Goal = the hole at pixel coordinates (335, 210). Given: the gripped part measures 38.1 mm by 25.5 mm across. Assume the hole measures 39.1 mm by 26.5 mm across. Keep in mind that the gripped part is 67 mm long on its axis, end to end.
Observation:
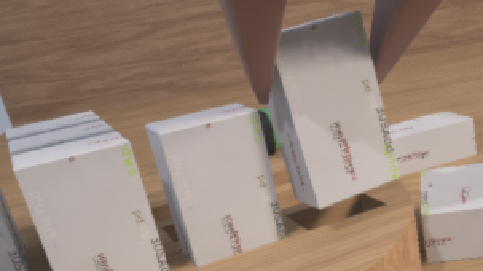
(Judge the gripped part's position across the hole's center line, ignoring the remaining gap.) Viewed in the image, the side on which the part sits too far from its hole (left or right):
Right
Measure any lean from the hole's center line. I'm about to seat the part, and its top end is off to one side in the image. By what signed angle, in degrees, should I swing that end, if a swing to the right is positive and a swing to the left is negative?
5°
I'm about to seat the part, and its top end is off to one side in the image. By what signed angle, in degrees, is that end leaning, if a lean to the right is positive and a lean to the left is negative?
-5°
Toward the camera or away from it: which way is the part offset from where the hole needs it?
Toward
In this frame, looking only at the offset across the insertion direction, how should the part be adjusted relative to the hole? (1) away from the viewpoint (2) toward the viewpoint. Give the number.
1
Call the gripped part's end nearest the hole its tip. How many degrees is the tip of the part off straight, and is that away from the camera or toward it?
3°, toward the camera
